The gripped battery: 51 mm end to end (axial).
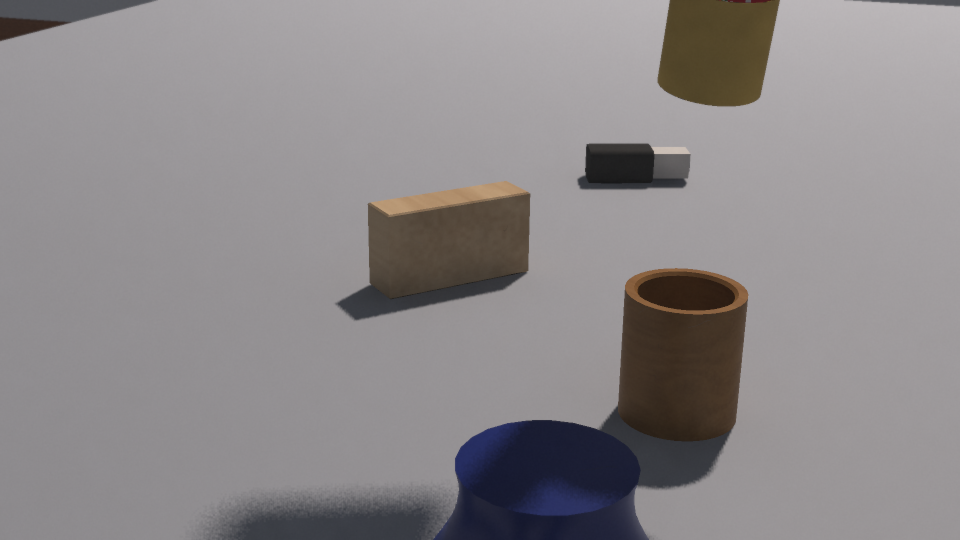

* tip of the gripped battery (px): (708, 87)
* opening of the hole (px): (686, 290)
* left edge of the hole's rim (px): (637, 286)
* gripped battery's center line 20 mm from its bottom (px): (722, 10)
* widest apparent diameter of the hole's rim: 98 px
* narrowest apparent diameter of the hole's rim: 36 px
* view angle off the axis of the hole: 68.3 degrees
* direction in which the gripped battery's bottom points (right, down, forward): [-0.08, 0.87, 0.49]
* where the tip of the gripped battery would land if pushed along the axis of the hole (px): (691, 300)
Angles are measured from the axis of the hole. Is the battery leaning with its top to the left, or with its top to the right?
Top to the right
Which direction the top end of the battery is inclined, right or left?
It is inclined to the right.
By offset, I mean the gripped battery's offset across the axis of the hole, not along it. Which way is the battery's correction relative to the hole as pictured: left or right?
Left
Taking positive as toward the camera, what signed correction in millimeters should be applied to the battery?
-6.9 mm
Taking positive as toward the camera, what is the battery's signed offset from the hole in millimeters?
+6.9 mm
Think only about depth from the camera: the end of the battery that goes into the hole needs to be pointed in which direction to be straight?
Toward the camera
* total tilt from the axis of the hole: 9.2 degrees
